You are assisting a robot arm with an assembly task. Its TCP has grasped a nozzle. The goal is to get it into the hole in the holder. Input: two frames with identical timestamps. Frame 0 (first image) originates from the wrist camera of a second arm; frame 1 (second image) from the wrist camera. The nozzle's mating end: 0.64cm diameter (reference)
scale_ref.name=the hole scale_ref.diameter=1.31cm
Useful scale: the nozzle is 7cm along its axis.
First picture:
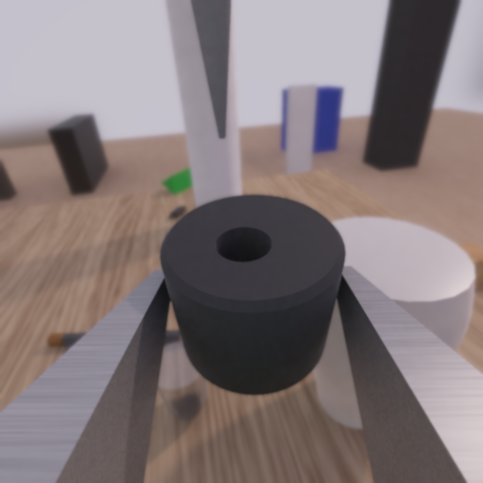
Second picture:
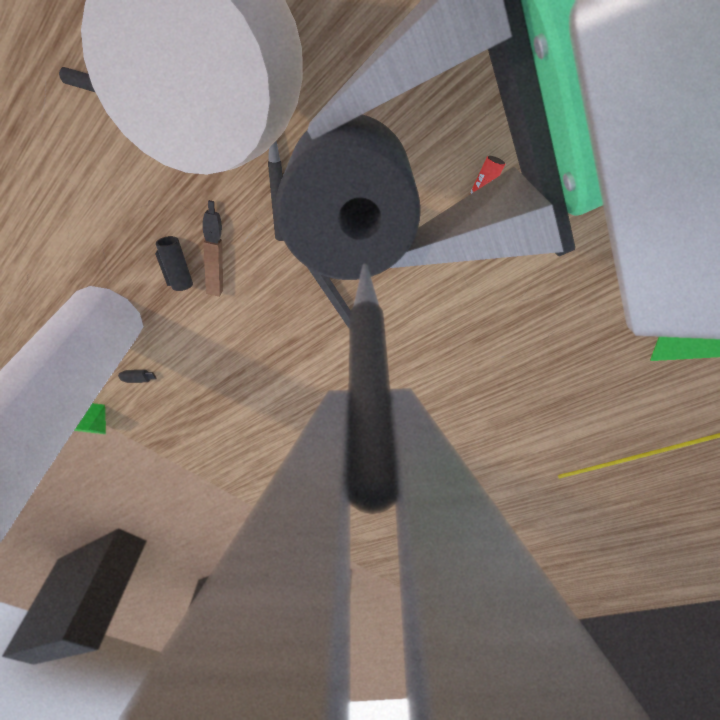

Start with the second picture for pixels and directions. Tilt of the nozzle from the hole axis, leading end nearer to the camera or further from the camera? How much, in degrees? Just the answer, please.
0.0°
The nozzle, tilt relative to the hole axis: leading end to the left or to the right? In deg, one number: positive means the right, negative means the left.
-0.3
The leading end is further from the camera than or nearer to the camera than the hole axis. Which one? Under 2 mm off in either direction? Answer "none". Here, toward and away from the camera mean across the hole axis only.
further
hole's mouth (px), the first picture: (243, 243)
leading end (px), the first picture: (222, 137)
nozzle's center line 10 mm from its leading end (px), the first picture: (217, 75)
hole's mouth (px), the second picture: (359, 219)
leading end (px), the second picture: (364, 266)
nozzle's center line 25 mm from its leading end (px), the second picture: (366, 321)
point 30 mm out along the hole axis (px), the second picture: (360, 267)
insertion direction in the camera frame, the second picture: [0.00, -0.64, 0.77]
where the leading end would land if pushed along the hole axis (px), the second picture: (364, 228)
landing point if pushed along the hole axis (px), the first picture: (230, 243)
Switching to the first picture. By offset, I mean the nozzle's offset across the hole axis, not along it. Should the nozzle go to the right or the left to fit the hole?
It should go to the right.
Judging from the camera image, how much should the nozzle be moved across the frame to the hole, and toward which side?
3.0 mm toward the right
